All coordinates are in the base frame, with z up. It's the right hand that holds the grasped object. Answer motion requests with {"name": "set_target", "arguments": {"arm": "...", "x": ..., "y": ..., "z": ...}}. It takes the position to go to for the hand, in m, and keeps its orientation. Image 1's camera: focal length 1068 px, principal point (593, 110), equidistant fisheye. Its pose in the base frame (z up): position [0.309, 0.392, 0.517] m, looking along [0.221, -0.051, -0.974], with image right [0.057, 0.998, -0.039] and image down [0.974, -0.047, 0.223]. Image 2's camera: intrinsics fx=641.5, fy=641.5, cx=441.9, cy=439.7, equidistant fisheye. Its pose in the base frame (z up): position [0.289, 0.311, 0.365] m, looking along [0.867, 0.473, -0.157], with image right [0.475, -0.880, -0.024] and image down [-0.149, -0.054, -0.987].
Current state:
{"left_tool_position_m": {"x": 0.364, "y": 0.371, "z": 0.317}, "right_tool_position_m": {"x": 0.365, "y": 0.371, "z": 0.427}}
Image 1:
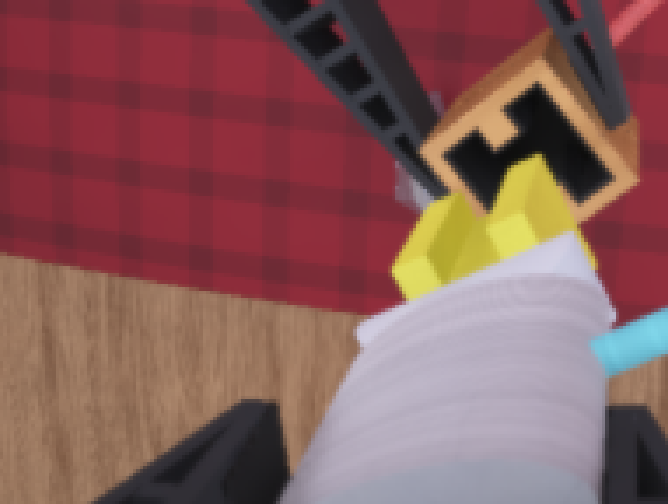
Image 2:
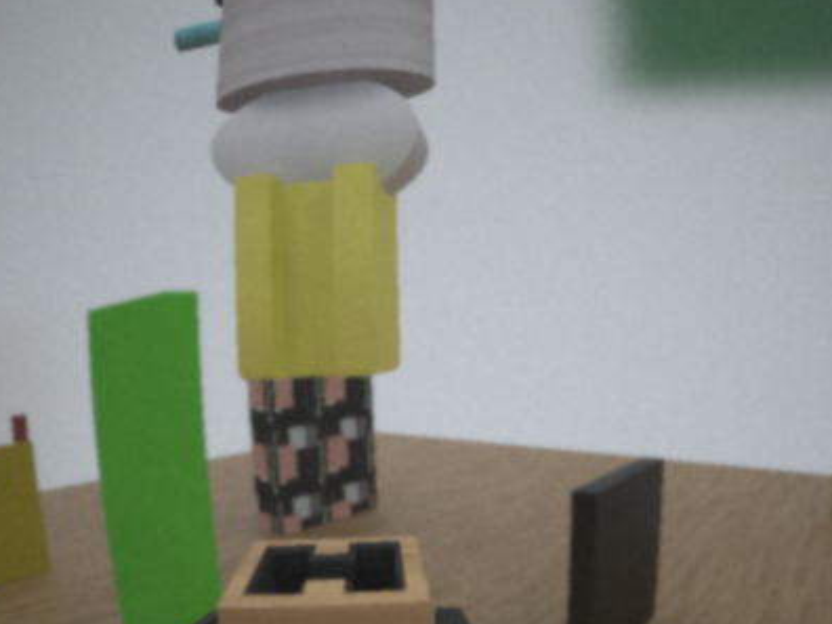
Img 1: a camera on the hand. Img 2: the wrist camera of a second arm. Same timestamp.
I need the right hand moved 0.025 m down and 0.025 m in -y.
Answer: {"name": "set_target", "arguments": {"arm": "right", "x": 0.365, "y": 0.346, "z": 0.402}}
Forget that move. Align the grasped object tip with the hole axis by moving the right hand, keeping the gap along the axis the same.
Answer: {"name": "set_target", "arguments": {"arm": "right", "x": 0.363, "y": 0.371, "z": 0.427}}
